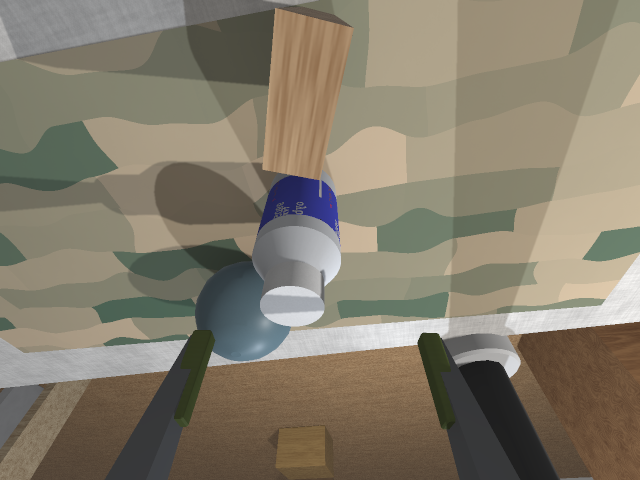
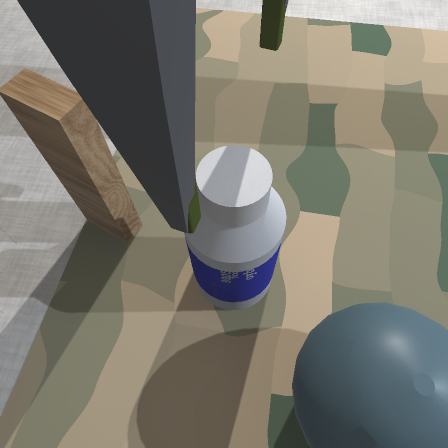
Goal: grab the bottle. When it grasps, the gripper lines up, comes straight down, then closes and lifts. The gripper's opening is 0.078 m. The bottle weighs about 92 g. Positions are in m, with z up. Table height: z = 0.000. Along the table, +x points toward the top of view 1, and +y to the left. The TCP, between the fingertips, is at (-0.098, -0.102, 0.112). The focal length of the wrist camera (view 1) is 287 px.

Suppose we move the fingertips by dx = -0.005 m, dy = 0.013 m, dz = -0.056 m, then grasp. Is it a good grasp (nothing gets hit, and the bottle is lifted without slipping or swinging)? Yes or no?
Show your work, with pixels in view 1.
Open fingertips: (221, 248) and (365, 250)
Their height above the table: 0.056 m
Way in: clear.
The fingers overlap it by 0.039 m from their tips.
Width at the pads: 0.044 m
Once gripped, the pads press on it head-on.
Weight: about 92 g
Center of mass: (299, 231), 0.001 m horizontally from the middle of where it's gripped
The pads can hold that.
Answer: Yes

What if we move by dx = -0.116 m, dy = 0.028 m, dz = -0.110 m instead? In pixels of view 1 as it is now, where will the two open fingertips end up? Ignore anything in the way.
(246, 300) and (330, 301)

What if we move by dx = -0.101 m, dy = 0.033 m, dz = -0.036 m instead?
(215, 370) and (327, 372)

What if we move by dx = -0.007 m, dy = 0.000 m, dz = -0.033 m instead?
(237, 284) and (397, 286)

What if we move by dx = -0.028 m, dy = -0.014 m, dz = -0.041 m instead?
(272, 297) and (413, 298)

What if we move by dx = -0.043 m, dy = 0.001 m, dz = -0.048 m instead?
(251, 305) and (380, 306)

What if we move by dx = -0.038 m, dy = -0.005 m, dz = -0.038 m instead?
(257, 312) and (394, 314)
